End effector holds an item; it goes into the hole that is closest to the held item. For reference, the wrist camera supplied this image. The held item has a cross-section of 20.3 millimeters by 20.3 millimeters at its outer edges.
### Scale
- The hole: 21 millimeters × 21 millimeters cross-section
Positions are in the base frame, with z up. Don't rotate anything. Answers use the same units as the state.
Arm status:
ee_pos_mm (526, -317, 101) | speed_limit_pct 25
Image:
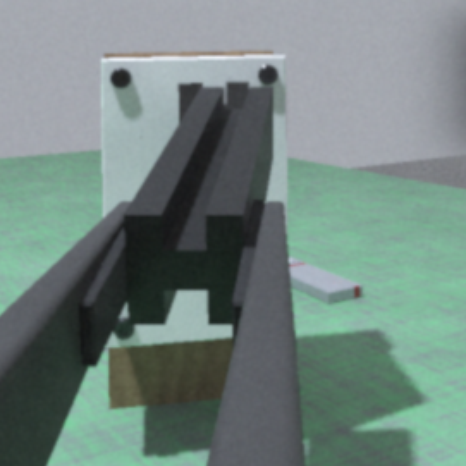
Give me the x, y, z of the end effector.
(526, -317, 101)
